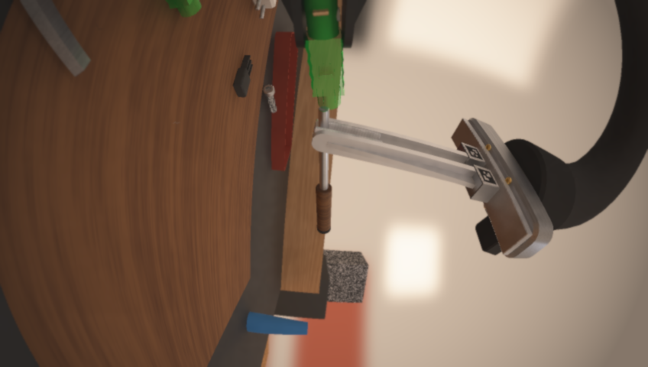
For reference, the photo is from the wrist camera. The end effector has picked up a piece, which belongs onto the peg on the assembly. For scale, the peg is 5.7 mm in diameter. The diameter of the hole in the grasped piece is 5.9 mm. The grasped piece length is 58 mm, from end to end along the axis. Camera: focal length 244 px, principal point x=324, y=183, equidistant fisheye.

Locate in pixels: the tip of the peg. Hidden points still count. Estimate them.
x=323, y=108
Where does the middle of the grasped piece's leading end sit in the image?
x=329, y=102
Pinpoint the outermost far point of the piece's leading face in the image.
x=329, y=94
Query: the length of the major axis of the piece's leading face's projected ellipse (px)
23 px
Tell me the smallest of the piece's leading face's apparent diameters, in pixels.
15 px
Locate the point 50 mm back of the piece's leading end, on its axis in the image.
x=321, y=8
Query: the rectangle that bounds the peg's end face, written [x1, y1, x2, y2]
[318, 105, 329, 111]
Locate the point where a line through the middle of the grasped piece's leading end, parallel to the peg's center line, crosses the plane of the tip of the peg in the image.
x=329, y=108
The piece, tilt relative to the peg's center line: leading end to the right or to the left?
right
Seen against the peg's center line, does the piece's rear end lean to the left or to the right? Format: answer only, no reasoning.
left
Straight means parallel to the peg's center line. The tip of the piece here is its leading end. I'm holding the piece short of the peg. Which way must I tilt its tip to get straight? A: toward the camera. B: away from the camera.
A
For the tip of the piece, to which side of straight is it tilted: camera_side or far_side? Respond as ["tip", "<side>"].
["tip", "far_side"]
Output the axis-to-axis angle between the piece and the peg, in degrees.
15.9 degrees
